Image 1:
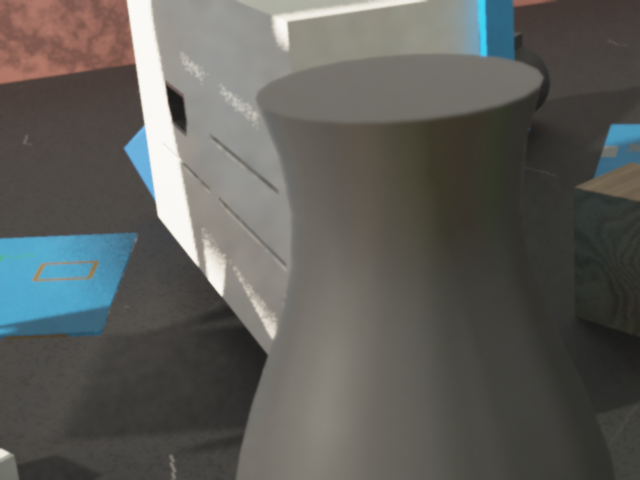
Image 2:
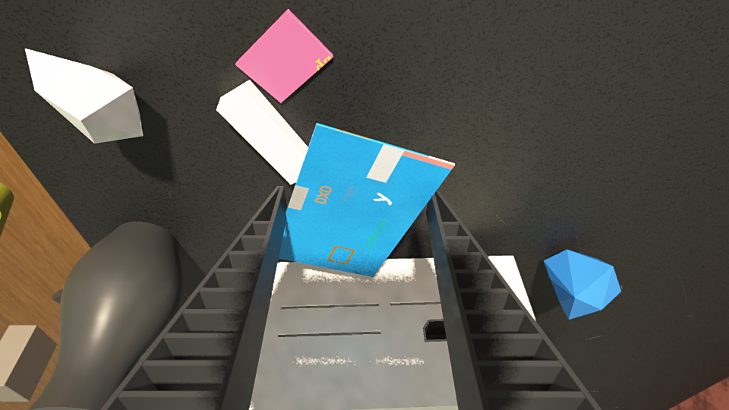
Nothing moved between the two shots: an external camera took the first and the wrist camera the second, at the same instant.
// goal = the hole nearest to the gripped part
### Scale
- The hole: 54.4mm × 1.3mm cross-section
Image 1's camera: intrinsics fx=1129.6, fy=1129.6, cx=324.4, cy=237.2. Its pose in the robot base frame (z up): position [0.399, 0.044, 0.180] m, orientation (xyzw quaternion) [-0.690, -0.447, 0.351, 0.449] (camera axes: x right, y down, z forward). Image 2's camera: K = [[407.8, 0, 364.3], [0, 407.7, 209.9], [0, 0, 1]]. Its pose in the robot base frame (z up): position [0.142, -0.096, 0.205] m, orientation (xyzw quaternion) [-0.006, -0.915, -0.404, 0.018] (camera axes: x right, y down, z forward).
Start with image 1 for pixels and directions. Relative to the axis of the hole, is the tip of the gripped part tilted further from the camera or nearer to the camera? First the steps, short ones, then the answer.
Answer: If it were straight, the gripped part would be seen about 83° from end-on
It's seen about 100° from end-on
Its back end leans 100 - 83 = 17° further from the camera, so its tip points nearer to the camera
So: Nearer
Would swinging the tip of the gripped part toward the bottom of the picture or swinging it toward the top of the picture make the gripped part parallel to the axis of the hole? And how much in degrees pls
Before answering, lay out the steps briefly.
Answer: Tip at (121, 279)
20 mm back along its center line: (33, 282)
If it were straight, that would be at (32, 297)
The difference has a component of 14.4 px toward the top of the picture
At about 4.46 px/mm, that's 14.4 / 4.46 = 3.2 mm
Its back end leans asin(3.2 / 20) = 9° that way, so its tip points toward the bottom of the picture
So: 9° up
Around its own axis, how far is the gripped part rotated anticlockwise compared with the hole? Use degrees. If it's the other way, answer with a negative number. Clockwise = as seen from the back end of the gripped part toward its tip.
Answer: -2
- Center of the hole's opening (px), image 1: (248, 229)
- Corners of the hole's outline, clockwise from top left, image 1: (217, 197), (283, 262), (284, 268), (218, 201)
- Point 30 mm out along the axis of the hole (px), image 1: (122, 255)
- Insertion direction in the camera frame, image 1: [0.93, -0.20, 0.31]
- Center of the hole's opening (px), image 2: (330, 305)
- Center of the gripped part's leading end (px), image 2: (323, 266)
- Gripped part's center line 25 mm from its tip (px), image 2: (338, 239)
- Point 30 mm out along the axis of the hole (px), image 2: (326, 276)
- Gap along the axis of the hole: 31.2 mm
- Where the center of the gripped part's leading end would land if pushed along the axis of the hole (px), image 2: (327, 298)
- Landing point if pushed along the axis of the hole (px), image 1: (252, 251)
